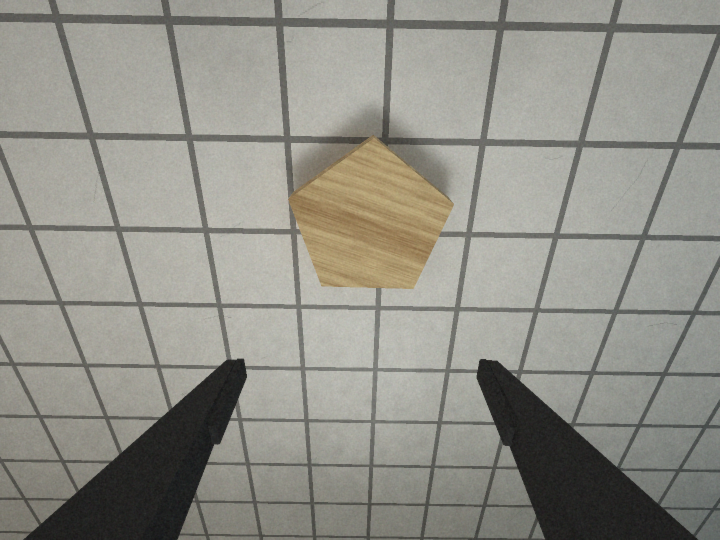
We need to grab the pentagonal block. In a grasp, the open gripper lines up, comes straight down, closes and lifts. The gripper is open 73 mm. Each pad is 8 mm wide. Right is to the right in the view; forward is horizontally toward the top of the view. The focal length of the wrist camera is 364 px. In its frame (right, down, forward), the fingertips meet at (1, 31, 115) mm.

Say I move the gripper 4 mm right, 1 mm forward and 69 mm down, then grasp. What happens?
It's held firmly, and lifts cleanly.

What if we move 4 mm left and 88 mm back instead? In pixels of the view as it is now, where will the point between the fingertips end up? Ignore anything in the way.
(352, 530)

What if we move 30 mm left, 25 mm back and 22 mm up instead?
(257, 486)

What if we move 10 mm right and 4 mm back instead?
(393, 377)
